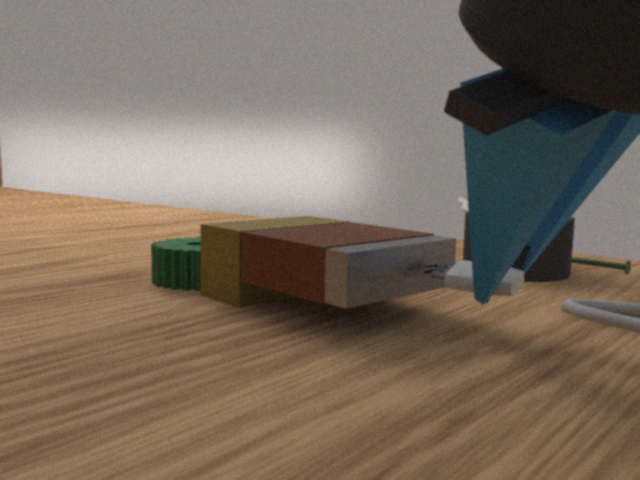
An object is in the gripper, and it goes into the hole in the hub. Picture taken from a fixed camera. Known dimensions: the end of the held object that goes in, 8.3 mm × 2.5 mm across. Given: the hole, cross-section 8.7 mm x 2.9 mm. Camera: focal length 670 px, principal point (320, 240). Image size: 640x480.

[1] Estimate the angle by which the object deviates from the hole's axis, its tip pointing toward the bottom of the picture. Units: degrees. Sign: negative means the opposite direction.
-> 2
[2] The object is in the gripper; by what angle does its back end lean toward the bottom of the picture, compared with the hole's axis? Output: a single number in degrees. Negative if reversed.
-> -2
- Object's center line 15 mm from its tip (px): (475, 277)
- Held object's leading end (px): (435, 271)
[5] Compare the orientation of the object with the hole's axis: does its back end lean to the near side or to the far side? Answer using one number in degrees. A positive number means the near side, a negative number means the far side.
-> -12
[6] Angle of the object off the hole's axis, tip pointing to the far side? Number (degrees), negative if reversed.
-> -12
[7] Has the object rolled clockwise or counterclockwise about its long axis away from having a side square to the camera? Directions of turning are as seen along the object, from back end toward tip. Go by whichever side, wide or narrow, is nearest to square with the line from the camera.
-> Counterclockwise
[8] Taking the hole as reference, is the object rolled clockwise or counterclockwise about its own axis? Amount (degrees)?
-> 16 degrees counterclockwise
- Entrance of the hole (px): (430, 269)
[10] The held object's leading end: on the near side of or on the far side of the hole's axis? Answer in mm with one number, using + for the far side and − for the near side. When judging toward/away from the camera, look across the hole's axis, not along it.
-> -3
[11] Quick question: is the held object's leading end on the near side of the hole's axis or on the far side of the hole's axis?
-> Near side
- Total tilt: 12 degrees
